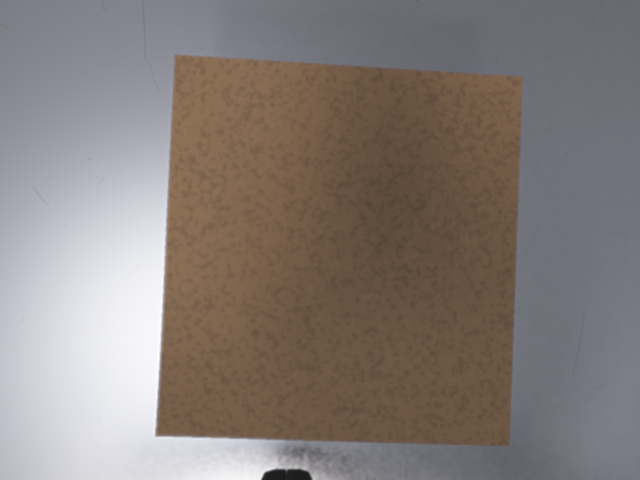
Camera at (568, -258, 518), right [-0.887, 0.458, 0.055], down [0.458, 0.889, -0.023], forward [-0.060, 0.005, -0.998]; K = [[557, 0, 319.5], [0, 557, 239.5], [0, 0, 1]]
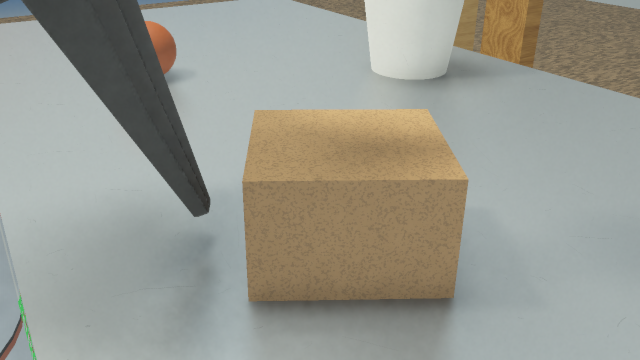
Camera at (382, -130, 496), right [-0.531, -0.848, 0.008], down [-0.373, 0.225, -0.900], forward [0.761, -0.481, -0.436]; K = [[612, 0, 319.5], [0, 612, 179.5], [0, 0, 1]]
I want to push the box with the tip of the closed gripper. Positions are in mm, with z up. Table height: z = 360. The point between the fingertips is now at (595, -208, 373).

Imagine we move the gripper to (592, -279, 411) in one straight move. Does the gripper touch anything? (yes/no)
yes
